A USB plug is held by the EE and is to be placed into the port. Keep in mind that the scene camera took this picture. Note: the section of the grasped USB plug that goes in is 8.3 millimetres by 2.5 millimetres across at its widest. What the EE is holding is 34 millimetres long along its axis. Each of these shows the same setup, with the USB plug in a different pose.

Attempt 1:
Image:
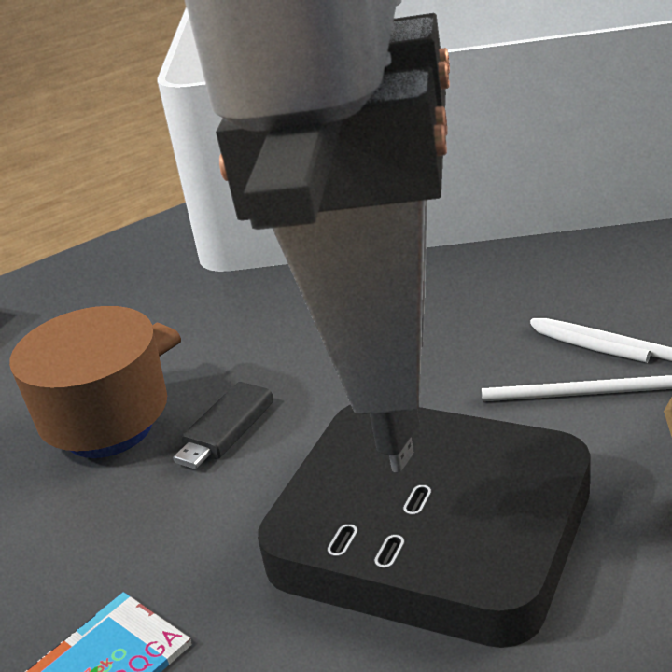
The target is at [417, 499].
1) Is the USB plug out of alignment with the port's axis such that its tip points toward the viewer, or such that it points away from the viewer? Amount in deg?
1° toward
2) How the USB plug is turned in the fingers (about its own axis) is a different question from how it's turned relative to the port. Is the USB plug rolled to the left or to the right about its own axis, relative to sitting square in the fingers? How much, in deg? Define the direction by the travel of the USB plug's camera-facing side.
22° left
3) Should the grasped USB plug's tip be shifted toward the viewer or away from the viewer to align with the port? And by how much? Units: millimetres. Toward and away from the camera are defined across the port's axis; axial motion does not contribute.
4.7 mm away
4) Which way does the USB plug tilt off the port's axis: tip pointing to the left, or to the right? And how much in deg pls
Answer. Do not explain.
2° right
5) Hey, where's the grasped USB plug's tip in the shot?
[403, 461]
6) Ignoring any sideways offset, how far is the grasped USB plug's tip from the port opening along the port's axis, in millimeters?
16.1 mm

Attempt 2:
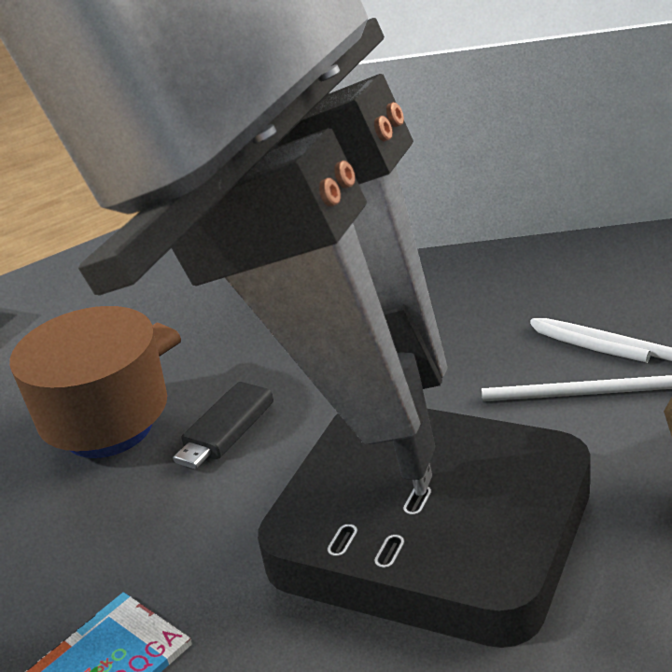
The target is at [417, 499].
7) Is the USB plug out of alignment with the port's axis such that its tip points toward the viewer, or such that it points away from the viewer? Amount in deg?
1° toward
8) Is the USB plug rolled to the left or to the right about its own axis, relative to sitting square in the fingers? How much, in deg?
0°
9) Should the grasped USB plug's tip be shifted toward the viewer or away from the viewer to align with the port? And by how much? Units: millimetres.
4.7 mm toward
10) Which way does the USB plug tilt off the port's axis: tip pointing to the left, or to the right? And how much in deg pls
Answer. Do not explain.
5° right
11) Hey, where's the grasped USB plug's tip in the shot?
[424, 484]
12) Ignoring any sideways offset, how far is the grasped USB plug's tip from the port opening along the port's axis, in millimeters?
0.3 mm

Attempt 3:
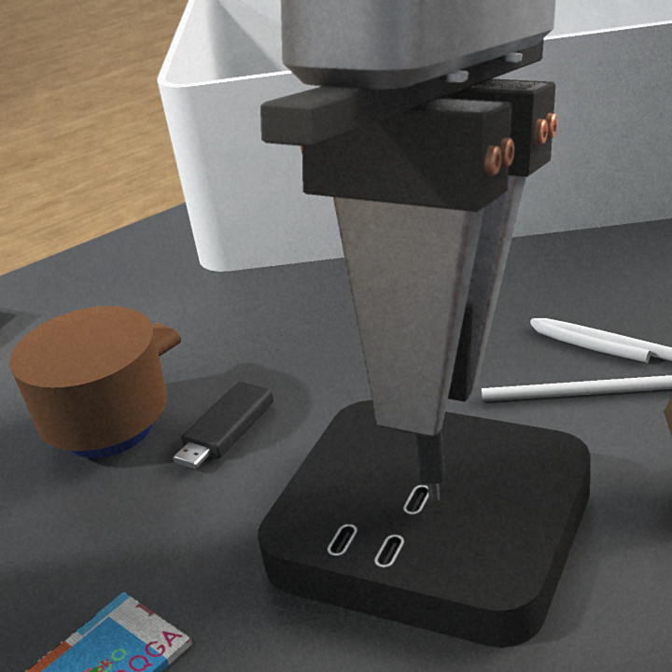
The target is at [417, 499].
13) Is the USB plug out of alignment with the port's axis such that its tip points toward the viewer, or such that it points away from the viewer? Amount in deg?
3° toward
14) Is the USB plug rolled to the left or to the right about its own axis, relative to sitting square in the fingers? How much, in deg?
24° right
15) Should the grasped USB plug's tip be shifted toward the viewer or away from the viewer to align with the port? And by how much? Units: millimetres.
3.0 mm away
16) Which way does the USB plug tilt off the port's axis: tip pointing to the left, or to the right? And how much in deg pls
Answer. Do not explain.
1° left
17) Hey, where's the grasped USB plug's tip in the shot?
[433, 491]
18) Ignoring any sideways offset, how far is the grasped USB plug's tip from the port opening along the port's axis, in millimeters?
4.8 mm

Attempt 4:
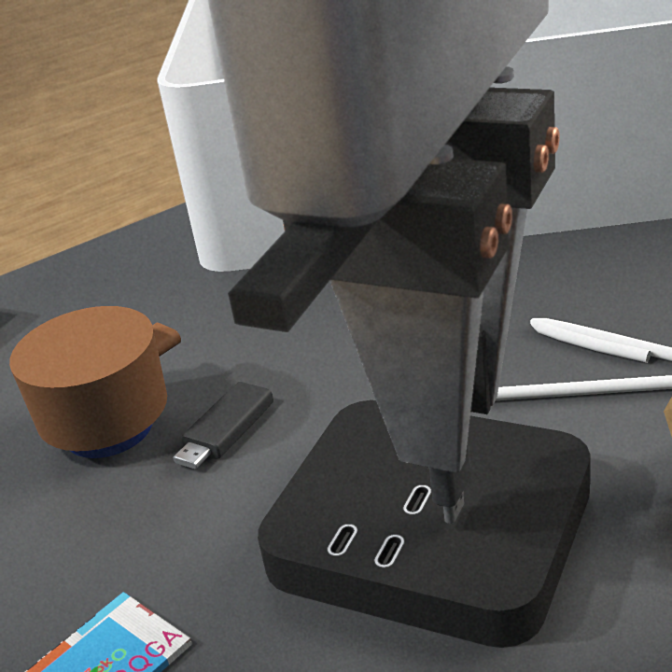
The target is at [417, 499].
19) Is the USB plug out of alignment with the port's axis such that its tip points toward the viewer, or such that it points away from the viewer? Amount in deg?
2° toward
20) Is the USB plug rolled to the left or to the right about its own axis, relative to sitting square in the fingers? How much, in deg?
0°
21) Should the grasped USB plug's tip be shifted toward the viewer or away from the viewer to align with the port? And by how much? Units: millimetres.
8.3 mm away
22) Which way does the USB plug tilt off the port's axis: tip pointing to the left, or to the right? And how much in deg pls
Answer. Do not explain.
0°
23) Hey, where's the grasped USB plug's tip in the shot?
[454, 512]
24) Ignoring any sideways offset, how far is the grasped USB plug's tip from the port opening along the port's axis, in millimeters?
2.6 mm
